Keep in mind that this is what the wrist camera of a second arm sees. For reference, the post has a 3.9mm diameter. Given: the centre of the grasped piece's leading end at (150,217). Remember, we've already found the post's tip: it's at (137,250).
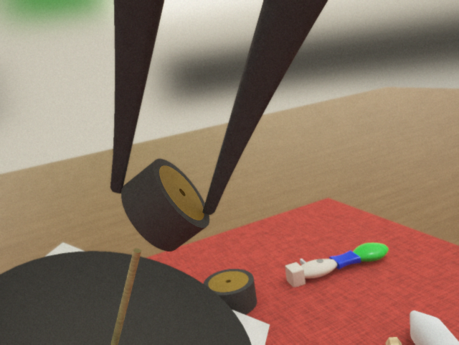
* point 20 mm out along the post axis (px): (145,215)
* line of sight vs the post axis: 57.4°
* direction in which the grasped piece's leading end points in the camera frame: [-0.77, 0.58, 0.25]
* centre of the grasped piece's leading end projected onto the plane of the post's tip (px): (142,248)
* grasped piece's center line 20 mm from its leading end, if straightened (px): (159,180)
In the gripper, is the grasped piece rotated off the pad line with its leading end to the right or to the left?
left
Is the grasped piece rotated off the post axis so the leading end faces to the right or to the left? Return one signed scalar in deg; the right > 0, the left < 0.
-34.5
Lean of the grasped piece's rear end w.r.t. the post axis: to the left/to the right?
right
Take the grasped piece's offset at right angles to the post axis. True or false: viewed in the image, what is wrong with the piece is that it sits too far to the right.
True
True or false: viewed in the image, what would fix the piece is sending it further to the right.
False
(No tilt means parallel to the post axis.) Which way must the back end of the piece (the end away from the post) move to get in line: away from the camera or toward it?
Away from the camera
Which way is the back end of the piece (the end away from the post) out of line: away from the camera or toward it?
Toward it
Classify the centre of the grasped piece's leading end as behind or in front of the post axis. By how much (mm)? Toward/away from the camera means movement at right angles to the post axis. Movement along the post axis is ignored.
behind, 2.8 mm
